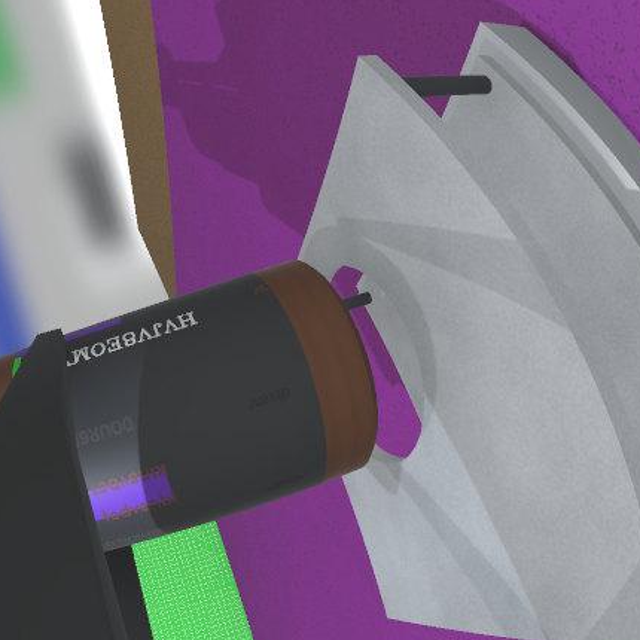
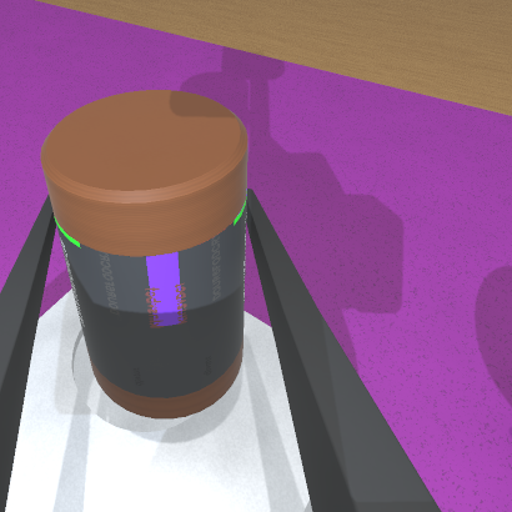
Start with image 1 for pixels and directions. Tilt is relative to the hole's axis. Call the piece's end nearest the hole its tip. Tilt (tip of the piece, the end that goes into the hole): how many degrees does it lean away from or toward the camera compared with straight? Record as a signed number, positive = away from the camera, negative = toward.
-6°
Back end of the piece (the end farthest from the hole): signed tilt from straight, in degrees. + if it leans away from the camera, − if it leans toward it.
6°
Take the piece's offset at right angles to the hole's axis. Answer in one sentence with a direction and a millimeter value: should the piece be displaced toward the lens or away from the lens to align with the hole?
It should be displaced 9 mm away from the lens.
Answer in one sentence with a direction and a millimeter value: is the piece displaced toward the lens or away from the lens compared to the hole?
It is displaced 9 mm toward the lens.
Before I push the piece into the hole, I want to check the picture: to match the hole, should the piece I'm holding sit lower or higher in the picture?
lower
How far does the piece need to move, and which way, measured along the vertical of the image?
4 mm toward the bottom
